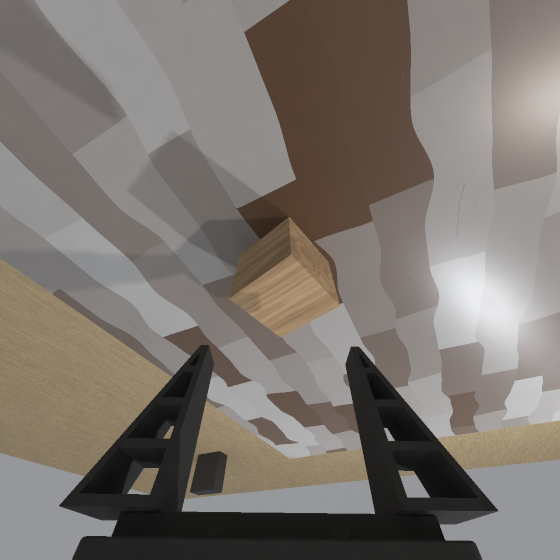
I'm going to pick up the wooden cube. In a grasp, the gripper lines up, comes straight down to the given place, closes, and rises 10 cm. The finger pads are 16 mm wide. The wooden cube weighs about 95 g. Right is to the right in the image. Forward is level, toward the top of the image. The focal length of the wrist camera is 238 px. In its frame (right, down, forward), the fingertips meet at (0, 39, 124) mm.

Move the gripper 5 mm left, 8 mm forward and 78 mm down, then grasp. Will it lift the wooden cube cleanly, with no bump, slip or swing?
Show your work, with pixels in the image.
Open fingertips: (227, 259) and (321, 260)
Their height above the table: 21 mm
Way in: a finger hits the wooden cube at (331, 296).
Answer: No.
